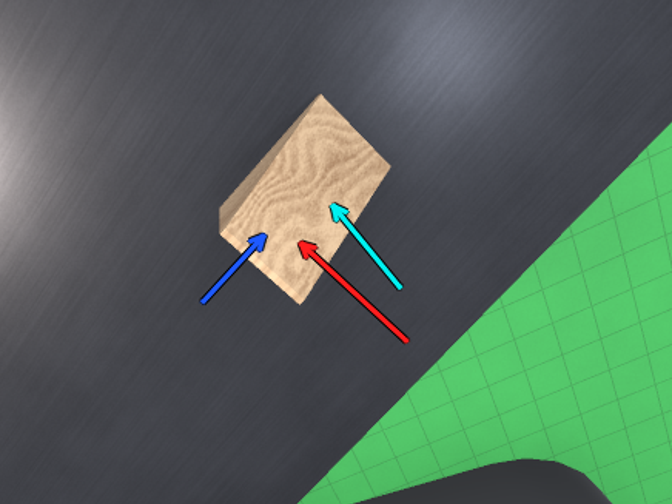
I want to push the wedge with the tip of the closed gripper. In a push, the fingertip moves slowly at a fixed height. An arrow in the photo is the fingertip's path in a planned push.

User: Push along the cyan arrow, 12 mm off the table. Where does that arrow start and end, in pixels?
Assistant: From [399, 287] to [333, 206]

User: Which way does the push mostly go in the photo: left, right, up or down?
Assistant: up

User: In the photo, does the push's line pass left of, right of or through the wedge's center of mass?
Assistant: Right of it

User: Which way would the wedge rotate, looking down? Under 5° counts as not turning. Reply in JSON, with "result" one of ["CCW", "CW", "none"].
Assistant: {"result": "CCW"}
